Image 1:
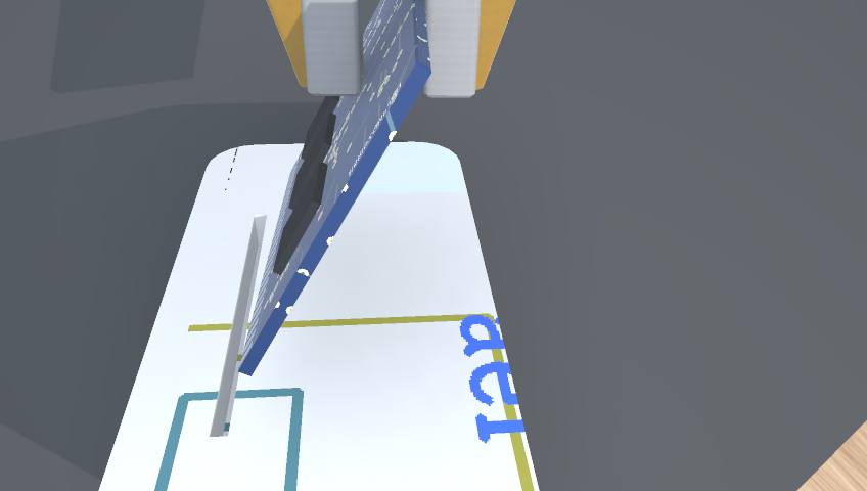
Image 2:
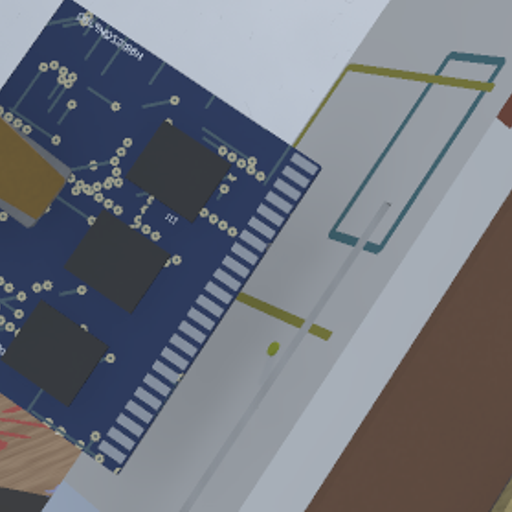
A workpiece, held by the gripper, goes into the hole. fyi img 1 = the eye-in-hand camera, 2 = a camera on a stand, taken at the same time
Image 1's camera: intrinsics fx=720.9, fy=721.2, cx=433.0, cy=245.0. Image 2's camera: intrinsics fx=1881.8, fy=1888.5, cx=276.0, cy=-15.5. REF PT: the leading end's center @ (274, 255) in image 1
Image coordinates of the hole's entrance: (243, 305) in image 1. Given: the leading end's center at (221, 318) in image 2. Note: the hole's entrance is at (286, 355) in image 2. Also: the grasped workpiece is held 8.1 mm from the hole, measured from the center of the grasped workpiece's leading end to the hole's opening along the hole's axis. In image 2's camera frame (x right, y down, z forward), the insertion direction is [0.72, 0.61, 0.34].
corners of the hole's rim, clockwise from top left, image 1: (254, 215), (267, 214), (227, 436), (209, 437)
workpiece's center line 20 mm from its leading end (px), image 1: (336, 142)
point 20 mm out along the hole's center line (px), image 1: (223, 186)
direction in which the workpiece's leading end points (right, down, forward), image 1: [-0.50, 0.73, 0.47]
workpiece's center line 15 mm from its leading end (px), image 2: (126, 253)
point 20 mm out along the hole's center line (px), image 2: (171, 269)
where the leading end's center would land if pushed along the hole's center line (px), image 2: (267, 352)
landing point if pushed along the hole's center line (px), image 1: (279, 300)
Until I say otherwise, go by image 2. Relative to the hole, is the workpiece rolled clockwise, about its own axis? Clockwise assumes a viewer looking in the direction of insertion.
yes
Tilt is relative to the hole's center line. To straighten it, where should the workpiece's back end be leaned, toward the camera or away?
It should be leaned toward the camera.
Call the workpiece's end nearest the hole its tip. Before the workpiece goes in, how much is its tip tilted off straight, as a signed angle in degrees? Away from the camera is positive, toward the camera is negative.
-28.6°
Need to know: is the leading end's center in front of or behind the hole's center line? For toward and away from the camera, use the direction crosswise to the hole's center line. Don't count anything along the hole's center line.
behind
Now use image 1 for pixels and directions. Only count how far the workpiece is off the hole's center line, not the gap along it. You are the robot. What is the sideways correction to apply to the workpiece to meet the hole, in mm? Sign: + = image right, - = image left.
-5 mm
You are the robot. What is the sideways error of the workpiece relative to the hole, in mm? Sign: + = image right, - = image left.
+5 mm
